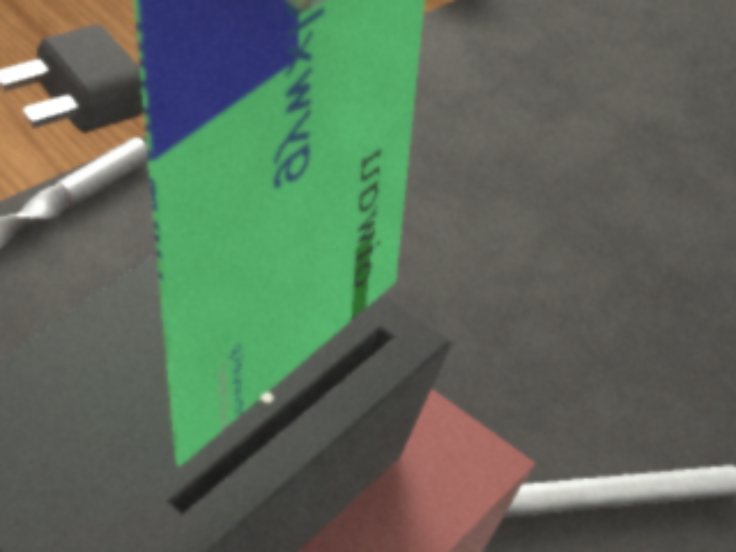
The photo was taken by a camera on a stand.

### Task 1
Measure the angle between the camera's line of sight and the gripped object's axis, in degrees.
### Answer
44.1°

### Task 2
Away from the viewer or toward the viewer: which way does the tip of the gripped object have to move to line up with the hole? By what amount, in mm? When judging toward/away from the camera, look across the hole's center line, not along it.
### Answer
Toward, 1.6 mm

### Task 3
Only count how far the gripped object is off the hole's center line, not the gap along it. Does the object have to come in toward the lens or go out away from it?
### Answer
in

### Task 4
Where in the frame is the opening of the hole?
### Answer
(287, 414)

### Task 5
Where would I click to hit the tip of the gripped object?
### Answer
(291, 368)

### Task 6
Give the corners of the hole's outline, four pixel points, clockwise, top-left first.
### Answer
(169, 502), (380, 328), (393, 337), (182, 513)

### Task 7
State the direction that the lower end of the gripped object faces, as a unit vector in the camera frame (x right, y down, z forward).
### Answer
[0.10, 0.63, 0.77]

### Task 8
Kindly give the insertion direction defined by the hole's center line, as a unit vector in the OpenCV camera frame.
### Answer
[-0.08, 0.58, 0.81]

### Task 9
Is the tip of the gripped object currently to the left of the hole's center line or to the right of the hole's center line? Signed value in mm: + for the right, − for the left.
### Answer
-1.7

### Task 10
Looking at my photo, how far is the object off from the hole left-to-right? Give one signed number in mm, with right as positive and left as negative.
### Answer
-1.7 mm

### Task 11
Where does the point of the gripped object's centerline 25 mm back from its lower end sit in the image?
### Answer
(293, 250)

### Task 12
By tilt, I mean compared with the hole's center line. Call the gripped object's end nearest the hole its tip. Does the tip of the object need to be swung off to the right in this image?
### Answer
No.

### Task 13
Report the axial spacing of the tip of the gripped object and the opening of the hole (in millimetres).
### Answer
9.4 mm

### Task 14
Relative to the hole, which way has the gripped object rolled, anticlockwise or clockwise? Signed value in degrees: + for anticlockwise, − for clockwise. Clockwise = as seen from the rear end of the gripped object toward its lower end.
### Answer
-0.8

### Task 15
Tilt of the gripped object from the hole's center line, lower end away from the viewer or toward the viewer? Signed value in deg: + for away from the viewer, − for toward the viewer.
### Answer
-0.5

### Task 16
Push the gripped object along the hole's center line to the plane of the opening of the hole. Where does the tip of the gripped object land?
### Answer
(280, 404)
